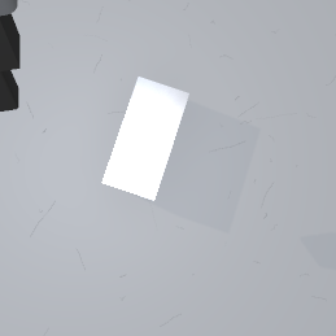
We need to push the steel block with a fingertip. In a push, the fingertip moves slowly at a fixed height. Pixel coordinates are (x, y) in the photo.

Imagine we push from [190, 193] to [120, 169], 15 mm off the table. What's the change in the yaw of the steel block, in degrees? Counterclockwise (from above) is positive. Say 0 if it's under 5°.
-51
